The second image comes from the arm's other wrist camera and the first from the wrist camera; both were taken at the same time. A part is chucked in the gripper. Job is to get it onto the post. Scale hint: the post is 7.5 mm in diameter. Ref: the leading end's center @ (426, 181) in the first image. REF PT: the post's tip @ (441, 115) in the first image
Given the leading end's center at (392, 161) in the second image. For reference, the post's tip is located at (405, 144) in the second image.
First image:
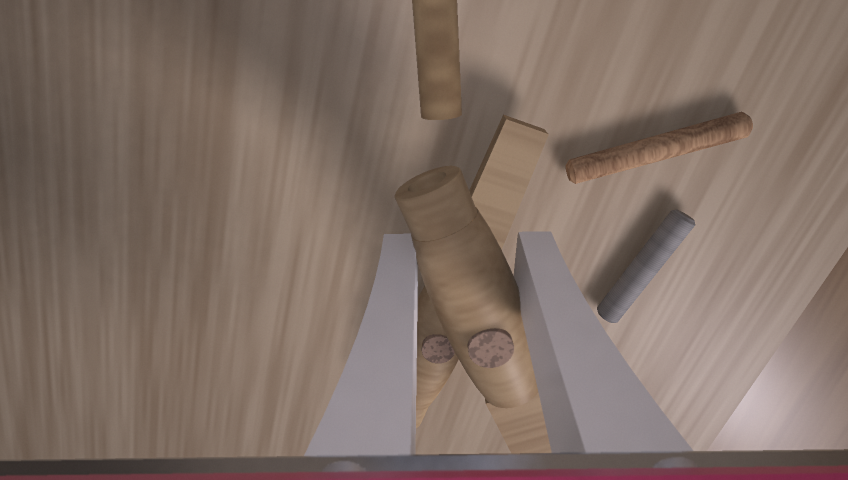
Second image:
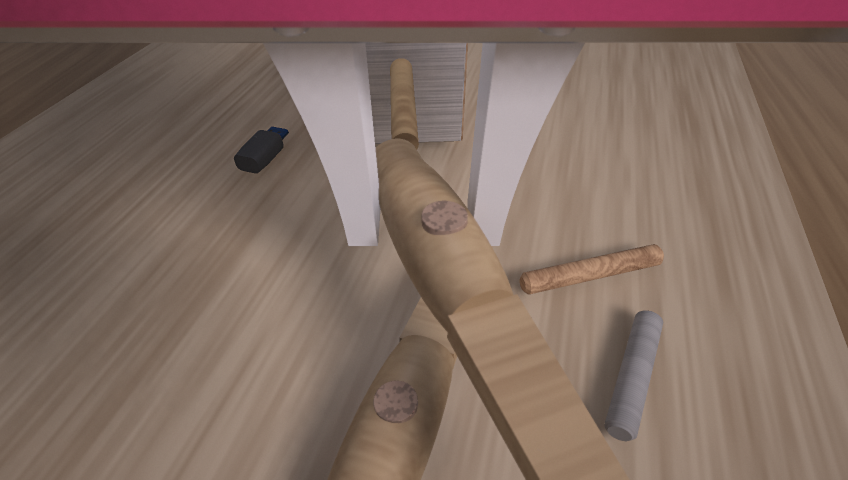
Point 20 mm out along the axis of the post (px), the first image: (447, 215)
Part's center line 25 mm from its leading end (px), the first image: (471, 287)
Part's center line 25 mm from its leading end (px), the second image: (427, 222)
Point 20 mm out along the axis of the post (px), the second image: (407, 190)
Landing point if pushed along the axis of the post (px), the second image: (391, 136)
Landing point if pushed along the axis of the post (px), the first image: (422, 120)
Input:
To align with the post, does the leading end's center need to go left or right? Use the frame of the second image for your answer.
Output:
Right
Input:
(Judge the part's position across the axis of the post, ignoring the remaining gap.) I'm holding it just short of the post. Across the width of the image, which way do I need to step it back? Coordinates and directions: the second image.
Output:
To the right.
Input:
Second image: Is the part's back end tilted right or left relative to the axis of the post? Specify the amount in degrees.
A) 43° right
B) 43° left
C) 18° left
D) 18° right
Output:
D
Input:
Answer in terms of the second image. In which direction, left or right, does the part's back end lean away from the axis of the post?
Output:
Right
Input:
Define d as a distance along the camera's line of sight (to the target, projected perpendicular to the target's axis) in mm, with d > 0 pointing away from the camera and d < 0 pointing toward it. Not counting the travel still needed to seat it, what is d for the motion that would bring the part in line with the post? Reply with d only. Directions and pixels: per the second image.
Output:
3
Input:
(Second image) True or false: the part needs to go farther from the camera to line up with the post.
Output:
True
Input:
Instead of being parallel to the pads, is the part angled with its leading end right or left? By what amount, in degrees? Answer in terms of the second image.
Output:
21° left
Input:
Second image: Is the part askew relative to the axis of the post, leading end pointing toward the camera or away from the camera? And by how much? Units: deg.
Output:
0°
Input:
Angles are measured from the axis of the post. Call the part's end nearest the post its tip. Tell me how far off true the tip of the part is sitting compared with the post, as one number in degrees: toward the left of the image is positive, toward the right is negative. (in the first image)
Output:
18°
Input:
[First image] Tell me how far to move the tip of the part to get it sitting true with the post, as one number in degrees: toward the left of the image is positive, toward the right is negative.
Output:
-18°
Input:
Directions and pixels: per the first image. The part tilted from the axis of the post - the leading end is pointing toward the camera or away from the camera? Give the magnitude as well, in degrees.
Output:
0°
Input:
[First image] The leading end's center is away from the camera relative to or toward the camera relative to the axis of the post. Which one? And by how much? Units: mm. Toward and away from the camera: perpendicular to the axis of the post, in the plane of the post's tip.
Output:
3 mm toward
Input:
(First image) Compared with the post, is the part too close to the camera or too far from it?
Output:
Too close
